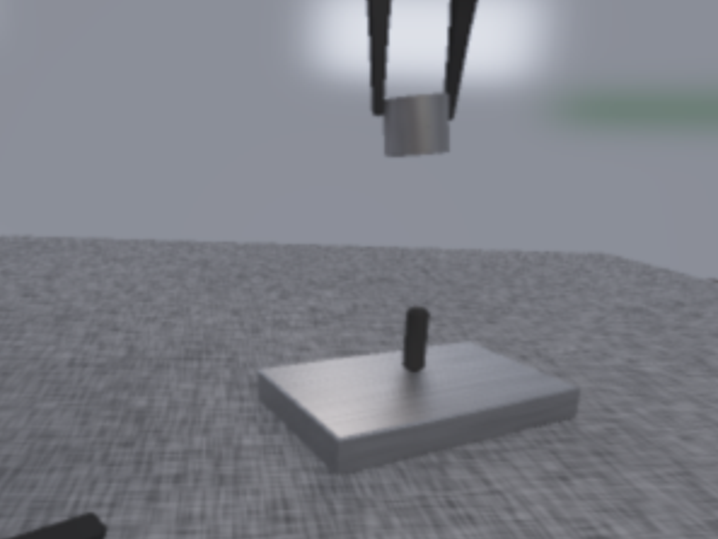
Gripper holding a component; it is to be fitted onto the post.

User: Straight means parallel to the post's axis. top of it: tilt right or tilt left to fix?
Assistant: right
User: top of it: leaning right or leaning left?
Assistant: left
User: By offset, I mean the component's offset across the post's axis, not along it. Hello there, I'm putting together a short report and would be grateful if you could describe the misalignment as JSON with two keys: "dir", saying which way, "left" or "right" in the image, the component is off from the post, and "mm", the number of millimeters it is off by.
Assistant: {"dir": "left", "mm": 5.8}
